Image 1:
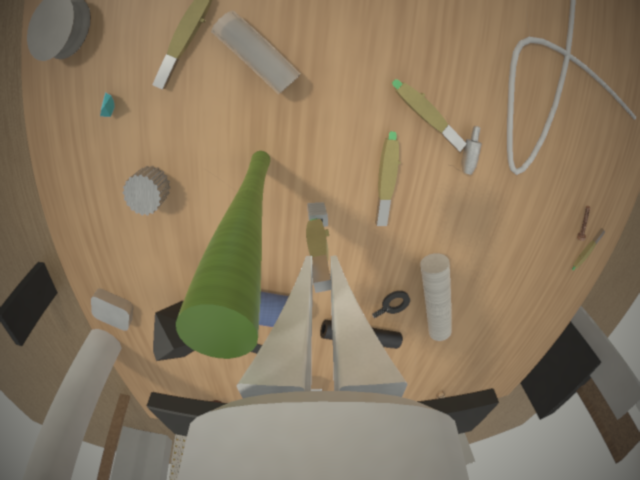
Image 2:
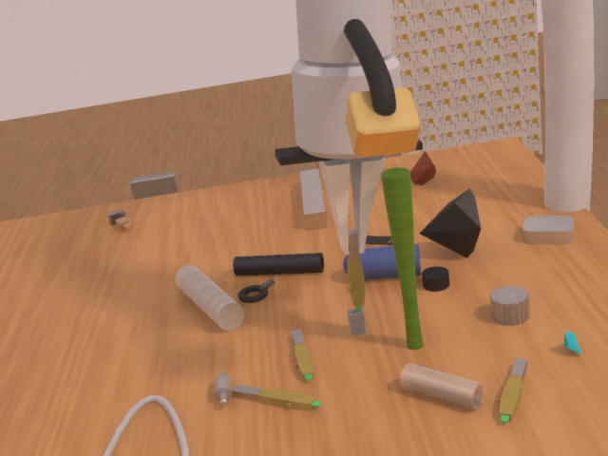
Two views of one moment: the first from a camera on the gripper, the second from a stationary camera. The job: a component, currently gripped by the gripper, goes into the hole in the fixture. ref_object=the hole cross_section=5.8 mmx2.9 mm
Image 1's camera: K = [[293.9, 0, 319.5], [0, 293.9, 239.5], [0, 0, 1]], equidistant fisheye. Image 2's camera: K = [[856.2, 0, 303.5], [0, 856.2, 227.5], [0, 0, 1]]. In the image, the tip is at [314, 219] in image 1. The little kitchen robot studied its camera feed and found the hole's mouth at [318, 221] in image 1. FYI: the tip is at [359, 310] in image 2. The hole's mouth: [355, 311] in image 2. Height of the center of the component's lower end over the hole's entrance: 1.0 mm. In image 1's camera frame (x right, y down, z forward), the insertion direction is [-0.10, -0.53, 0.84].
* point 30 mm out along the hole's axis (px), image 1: [323, 247]
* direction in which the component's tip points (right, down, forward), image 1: [-0.07, -0.48, 0.87]
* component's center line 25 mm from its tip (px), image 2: [356, 282]
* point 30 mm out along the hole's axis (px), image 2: [350, 276]
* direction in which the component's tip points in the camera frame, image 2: [0.11, 0.89, 0.44]
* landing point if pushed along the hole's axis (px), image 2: [359, 311]
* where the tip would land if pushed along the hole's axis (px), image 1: [314, 218]
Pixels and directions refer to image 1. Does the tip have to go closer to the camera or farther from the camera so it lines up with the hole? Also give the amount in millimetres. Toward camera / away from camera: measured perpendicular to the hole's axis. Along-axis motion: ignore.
2 mm farther
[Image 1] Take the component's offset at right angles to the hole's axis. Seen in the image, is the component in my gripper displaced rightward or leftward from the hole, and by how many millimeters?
Leftward, 2 mm
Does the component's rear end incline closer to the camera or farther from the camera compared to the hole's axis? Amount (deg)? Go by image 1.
3 degrees closer
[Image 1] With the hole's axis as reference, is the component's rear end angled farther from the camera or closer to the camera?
closer
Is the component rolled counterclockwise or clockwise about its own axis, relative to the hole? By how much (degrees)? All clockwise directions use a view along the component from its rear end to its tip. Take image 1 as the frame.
Unclear from this view: somewhere between 1 degree counterclockwise and 34 degrees counterclockwise. A closer look or another angle would help.
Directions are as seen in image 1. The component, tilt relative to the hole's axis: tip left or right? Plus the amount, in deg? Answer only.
1 degree right
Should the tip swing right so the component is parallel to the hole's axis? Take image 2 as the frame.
yes
